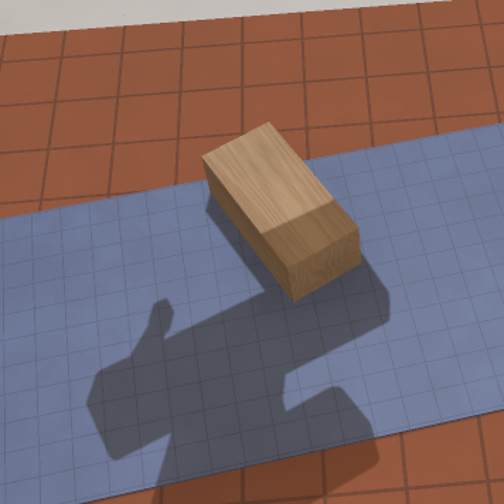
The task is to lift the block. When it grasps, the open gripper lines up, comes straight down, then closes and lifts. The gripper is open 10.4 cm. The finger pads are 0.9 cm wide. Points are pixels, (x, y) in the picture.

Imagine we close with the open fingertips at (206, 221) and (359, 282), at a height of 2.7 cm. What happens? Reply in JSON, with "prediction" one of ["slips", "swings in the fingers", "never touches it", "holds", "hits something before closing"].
{"prediction": "slips"}
